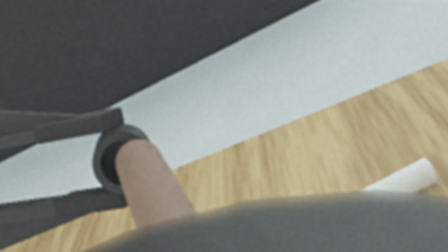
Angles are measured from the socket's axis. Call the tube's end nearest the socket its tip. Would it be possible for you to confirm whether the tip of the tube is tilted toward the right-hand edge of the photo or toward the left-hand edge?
It is tilted toward the left-hand edge.
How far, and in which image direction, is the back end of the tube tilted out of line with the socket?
4° to the right
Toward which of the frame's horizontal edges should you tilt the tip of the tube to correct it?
Toward the bottom edge
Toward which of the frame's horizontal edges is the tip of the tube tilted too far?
Toward the top edge
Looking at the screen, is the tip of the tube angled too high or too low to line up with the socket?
Too high
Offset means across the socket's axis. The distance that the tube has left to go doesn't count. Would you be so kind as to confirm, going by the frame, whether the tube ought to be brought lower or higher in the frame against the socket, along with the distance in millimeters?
Lower, 2 mm
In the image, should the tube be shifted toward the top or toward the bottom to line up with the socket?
Toward the bottom
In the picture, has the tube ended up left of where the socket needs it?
No
